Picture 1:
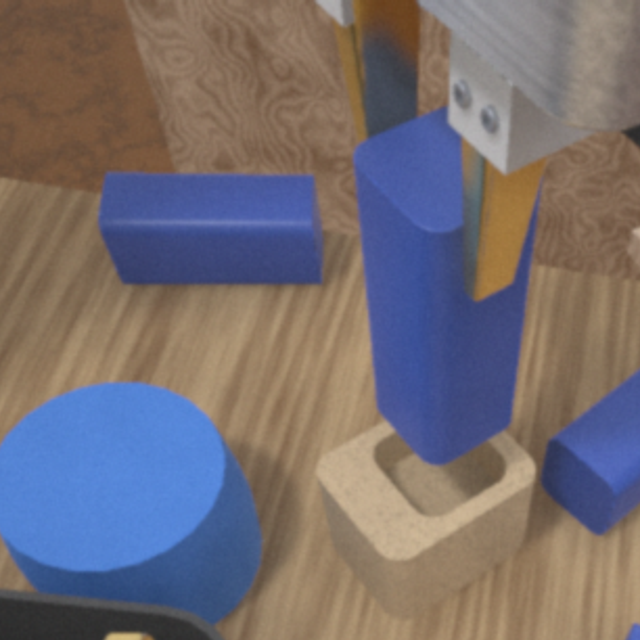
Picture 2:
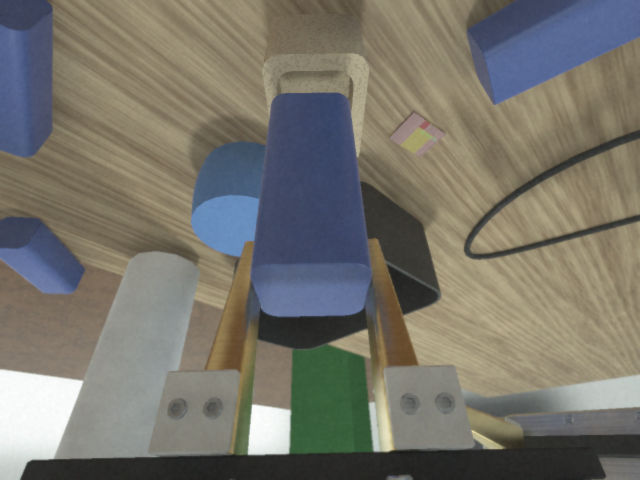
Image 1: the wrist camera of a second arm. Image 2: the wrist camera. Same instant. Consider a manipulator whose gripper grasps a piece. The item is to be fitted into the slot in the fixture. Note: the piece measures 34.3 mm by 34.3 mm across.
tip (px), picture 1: (444, 410)
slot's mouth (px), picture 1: (440, 460)
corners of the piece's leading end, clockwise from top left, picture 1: (368, 400), (454, 352), (520, 421), (432, 473)
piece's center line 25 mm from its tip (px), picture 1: (445, 353)
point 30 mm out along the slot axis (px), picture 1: (440, 400)
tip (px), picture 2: (311, 128)
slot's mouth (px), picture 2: (315, 107)
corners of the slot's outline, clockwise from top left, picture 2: (274, 71), (354, 70), (349, 137), (282, 138)
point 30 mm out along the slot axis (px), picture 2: (316, 145)
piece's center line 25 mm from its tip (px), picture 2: (311, 164)
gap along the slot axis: 21.2 mm
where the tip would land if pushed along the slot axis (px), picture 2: (311, 102)
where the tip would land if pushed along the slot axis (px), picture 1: (443, 452)

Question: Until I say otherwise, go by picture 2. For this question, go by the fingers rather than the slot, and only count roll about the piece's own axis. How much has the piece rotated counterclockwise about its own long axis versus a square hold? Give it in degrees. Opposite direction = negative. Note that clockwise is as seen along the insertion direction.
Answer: 0

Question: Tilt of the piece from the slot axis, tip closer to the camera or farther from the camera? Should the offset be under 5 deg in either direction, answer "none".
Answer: none

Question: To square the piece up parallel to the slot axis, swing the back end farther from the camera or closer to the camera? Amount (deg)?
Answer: 0 deg

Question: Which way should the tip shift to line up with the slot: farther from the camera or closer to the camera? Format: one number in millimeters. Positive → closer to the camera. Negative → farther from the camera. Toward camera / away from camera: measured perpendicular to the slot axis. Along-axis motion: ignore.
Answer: -3.0

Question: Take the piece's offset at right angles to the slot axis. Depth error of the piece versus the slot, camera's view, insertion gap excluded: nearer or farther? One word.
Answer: nearer

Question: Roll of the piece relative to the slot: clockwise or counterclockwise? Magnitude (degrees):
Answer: 0 deg

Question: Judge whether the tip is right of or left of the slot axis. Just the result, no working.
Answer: left
